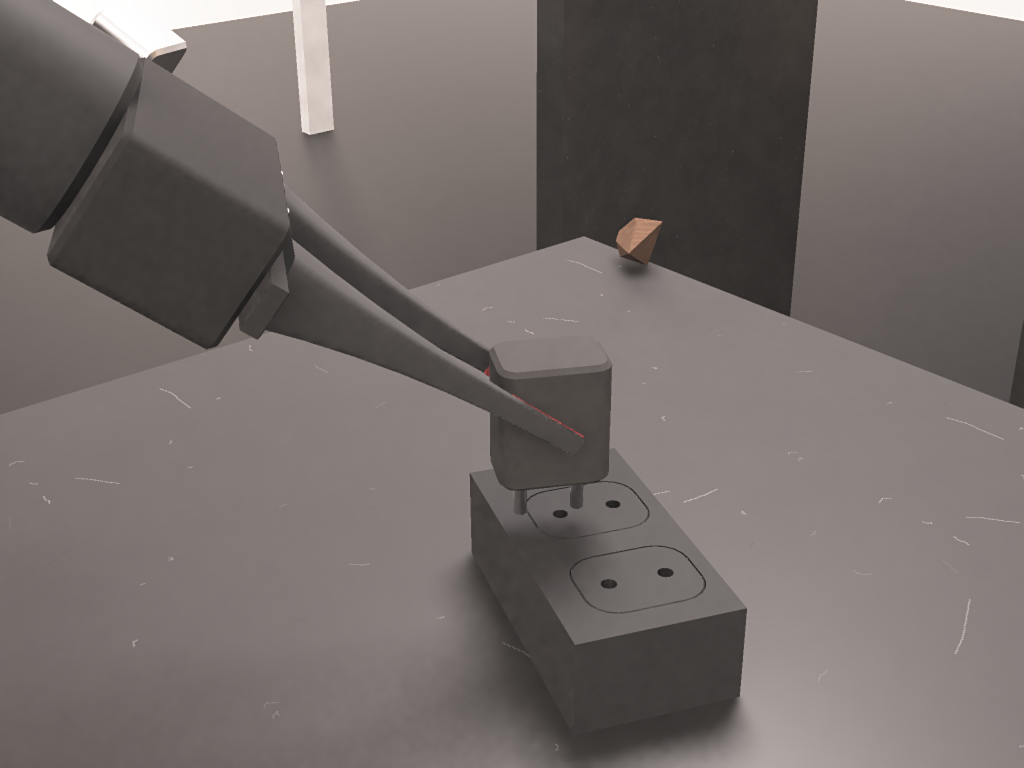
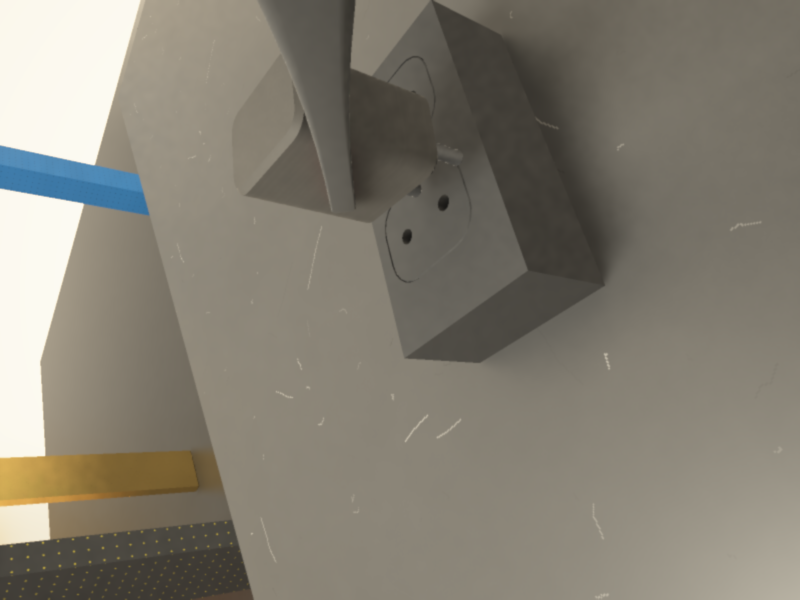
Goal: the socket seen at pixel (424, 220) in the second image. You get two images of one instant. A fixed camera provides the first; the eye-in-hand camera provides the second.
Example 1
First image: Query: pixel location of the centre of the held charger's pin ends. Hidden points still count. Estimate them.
(548, 509)
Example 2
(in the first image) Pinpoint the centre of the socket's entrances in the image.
(586, 509)
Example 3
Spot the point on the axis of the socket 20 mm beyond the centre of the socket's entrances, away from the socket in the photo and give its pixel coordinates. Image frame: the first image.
(587, 457)
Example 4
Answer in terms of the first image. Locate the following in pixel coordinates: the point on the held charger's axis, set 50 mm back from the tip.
(549, 373)
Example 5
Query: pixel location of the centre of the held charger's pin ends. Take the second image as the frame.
(437, 175)
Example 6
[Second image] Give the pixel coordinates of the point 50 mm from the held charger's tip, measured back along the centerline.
(286, 129)
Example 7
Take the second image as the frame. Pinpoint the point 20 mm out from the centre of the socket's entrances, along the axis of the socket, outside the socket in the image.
(372, 208)
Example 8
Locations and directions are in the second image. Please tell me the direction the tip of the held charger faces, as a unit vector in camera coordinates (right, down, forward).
[0.80, 0.12, 0.59]
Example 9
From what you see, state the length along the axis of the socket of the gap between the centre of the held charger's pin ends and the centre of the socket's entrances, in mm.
5.6 mm
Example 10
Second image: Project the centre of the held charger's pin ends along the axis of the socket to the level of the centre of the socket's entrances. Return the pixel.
(451, 179)
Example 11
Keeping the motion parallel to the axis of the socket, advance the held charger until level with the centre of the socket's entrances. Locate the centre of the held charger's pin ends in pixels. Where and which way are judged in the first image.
(548, 523)
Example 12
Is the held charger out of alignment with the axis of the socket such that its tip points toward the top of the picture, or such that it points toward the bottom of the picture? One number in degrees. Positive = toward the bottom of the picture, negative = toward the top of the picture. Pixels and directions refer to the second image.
0
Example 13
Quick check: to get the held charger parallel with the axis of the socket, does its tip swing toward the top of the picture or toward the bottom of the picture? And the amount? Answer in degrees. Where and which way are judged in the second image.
0 deg
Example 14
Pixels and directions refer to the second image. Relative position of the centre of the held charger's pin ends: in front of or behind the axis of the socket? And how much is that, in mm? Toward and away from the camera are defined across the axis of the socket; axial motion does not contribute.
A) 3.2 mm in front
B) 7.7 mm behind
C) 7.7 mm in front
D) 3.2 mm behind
C
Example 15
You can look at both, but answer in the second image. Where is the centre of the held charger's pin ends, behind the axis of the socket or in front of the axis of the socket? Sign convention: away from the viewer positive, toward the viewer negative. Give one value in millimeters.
-7.7
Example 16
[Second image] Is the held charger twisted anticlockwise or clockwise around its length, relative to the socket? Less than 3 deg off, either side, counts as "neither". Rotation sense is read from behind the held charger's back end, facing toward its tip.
Clockwise
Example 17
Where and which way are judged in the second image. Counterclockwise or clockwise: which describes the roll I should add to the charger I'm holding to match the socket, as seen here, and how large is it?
Counterclockwise, 7°.
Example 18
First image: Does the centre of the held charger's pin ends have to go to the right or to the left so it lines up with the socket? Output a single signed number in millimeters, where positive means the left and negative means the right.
-12.8
